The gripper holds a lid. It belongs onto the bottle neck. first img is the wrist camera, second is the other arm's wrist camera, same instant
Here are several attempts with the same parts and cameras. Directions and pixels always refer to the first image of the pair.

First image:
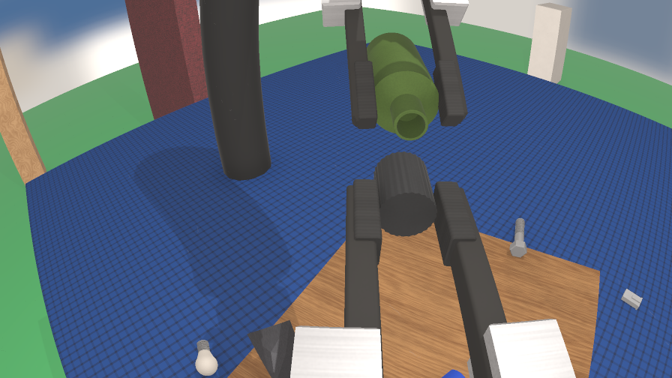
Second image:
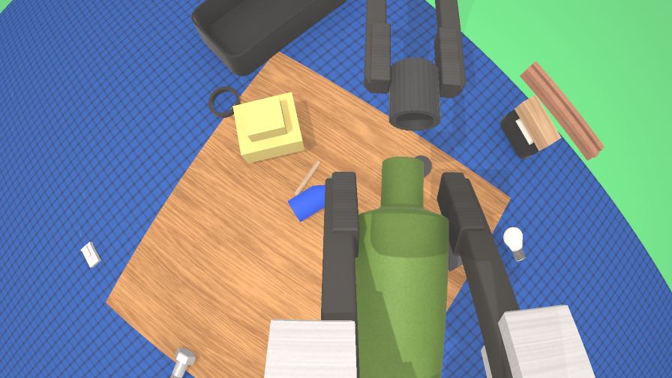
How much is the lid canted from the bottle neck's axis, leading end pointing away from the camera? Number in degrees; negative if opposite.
-0.5
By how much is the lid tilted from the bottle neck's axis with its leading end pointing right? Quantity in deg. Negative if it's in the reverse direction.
+0.1
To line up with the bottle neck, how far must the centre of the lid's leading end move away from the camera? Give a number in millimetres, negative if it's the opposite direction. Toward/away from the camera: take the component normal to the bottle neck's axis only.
-7.8
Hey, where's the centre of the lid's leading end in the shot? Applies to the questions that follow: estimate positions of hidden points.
(400, 173)

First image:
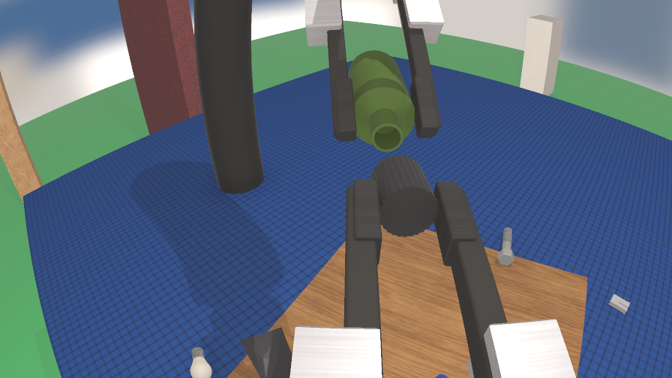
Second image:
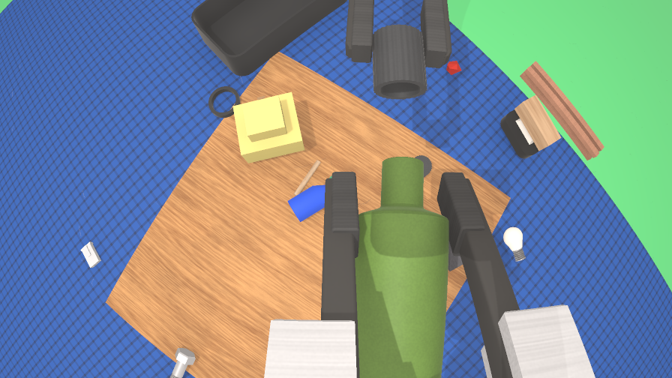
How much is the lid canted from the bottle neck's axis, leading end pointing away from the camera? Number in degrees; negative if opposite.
+4.9
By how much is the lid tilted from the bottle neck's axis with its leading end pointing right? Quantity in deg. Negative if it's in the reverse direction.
-4.5
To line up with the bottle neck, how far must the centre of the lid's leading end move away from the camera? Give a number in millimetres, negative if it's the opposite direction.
-1.7
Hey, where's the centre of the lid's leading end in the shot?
(396, 178)

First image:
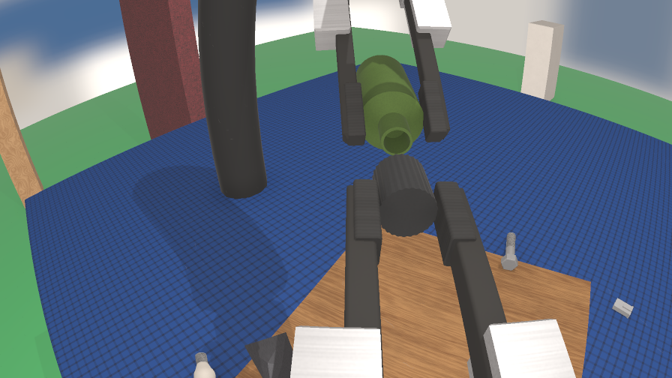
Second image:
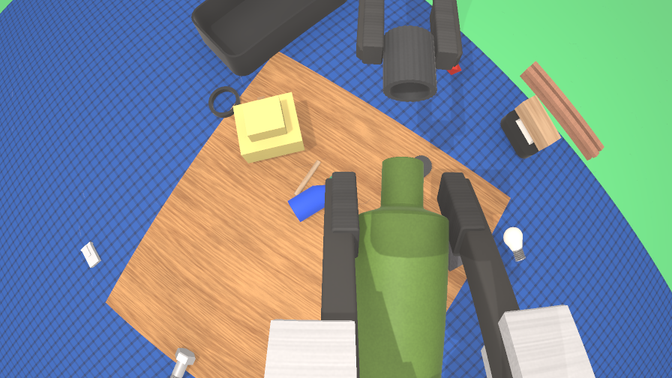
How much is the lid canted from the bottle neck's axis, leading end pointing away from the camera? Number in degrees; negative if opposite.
+2.5
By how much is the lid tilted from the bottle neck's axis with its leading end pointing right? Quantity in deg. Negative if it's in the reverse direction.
-1.8
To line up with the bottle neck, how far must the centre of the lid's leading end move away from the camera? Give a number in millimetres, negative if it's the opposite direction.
+0.8
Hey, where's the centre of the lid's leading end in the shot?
(398, 177)
